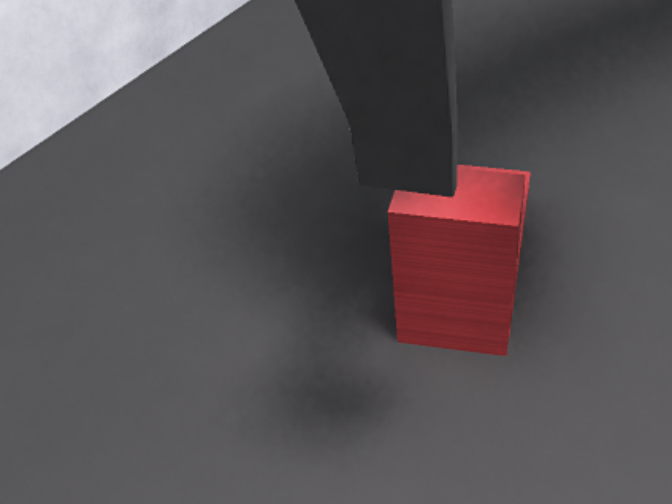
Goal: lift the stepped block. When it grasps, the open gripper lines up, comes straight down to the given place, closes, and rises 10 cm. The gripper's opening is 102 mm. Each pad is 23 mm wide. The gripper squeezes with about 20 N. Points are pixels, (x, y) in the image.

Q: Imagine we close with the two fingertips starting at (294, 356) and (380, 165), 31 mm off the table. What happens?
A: The fingers miss it, and close on air.
